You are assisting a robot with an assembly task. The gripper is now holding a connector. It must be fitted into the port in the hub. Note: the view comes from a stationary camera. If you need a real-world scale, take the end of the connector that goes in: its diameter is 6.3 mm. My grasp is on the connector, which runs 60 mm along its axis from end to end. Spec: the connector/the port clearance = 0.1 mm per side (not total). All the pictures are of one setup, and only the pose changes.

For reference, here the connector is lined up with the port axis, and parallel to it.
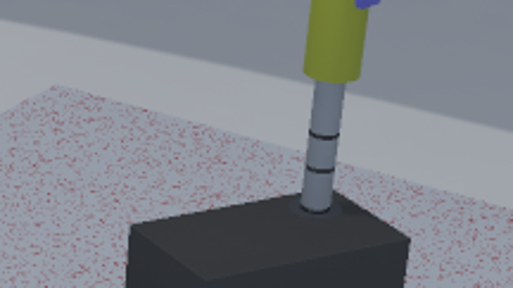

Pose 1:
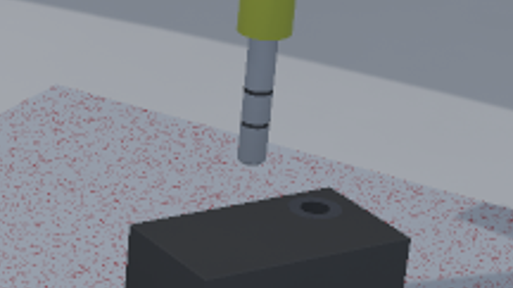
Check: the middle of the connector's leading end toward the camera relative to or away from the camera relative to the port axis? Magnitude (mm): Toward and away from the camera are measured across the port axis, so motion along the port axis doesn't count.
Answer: Away, 17.2 mm
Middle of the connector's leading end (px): (251, 161)
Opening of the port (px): (314, 207)
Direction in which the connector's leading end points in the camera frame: [-0.05, 0.85, 0.52]

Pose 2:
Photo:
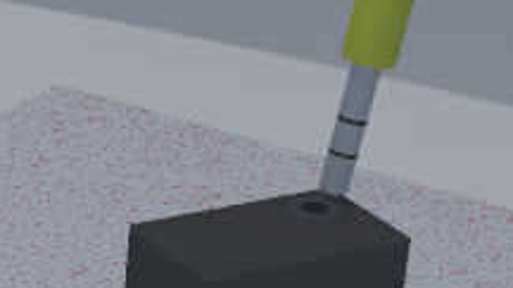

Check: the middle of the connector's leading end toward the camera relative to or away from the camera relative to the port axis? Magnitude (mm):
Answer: Away, 5.3 mm
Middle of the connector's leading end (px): (332, 192)
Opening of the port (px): (314, 207)
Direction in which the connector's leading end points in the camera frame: [-0.20, 0.87, 0.46]
